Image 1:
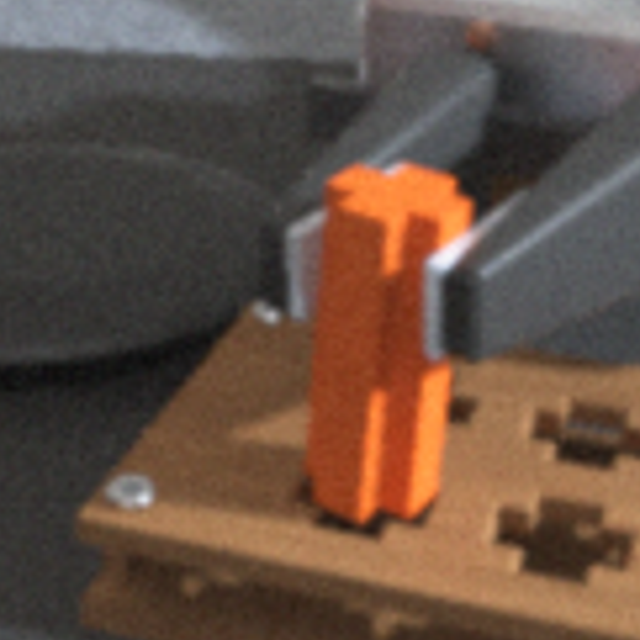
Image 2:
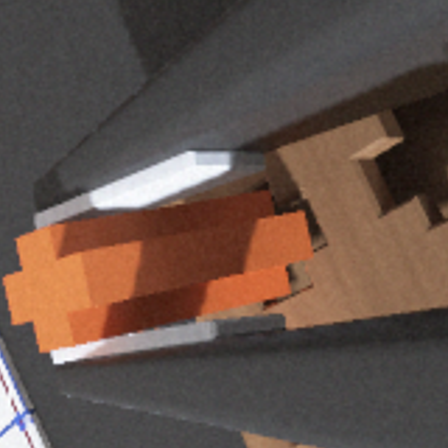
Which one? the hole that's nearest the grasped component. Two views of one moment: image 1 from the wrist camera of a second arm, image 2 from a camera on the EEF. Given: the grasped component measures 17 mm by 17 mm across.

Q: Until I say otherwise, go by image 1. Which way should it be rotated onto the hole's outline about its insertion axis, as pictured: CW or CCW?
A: CCW
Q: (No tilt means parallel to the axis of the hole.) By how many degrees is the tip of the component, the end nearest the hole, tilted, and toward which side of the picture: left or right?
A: 3° to the left
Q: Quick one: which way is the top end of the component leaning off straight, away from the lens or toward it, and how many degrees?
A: Toward the lens, 2°
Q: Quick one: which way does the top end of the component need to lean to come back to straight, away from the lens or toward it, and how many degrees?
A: Away from the lens, 2°
